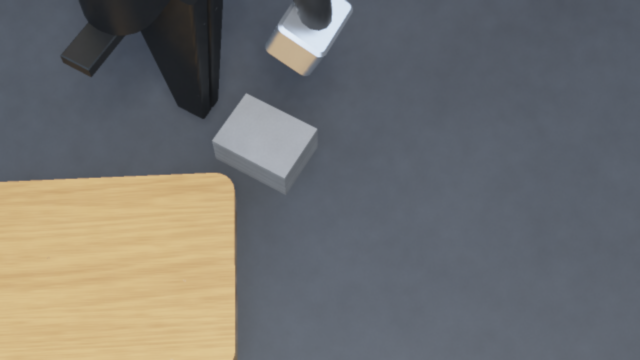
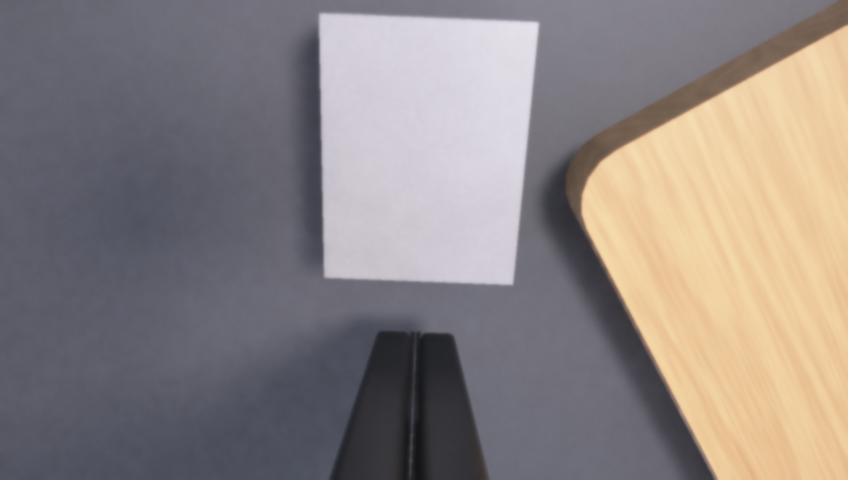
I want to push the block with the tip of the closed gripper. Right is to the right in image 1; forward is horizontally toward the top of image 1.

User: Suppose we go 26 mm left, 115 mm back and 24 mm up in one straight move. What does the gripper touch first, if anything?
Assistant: Nothing
